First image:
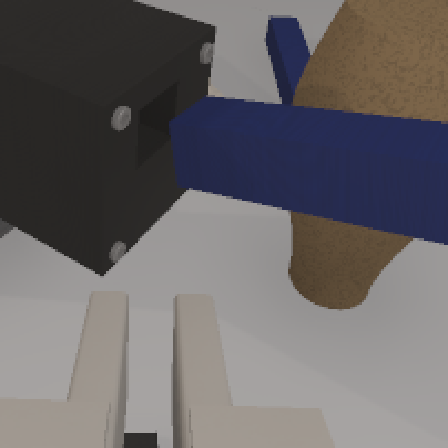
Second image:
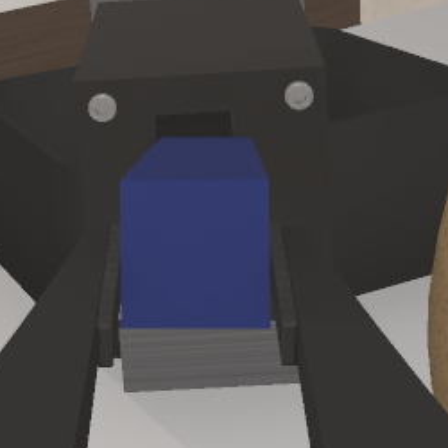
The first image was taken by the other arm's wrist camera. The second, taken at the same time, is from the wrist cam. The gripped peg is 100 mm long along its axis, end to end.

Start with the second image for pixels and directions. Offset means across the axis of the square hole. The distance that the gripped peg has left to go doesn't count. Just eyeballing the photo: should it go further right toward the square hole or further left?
It should go further left.
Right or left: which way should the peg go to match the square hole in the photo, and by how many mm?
Left, 2.7 mm
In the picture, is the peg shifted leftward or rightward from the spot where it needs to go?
It's shifted rightward.
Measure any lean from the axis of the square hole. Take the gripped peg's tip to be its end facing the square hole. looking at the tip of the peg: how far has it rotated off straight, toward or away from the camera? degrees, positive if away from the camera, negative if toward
+15°
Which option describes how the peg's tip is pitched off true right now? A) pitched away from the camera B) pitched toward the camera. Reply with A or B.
A
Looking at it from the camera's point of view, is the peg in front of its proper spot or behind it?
behind
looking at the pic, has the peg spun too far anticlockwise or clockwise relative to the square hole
clockwise
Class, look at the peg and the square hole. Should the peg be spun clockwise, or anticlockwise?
anticlockwise
